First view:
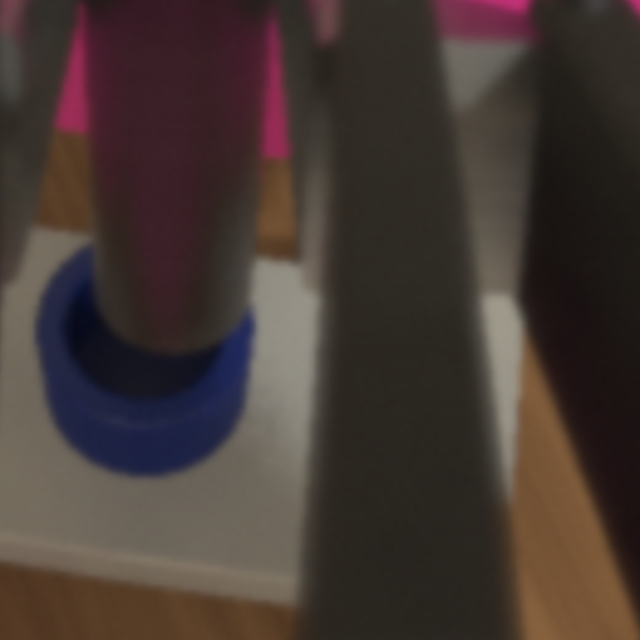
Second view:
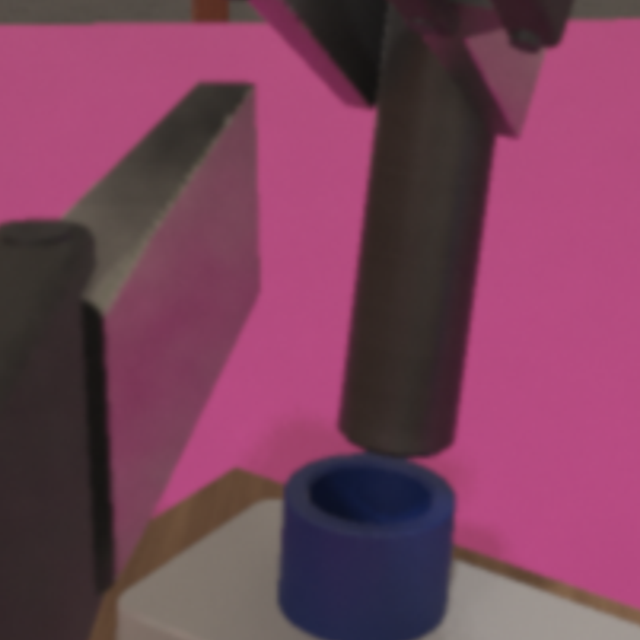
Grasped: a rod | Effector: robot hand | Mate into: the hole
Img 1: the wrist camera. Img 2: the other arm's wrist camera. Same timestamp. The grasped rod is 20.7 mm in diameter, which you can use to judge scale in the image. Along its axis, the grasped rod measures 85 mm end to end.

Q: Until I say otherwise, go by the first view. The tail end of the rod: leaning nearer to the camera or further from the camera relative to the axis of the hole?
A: Further
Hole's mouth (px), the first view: [144, 323]
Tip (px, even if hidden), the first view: [173, 291]
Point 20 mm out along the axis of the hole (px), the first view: [142, 259]
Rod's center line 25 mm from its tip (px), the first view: [175, 179]
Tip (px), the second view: [395, 439]
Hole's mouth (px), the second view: [370, 491]
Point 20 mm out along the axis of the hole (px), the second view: [378, 386]
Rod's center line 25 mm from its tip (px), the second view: [413, 299]
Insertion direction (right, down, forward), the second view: [-0.07, 0.96, 0.28]
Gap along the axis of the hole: 10.9 mm
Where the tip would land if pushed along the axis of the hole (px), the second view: [390, 497]
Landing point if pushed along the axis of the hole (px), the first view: [173, 325]
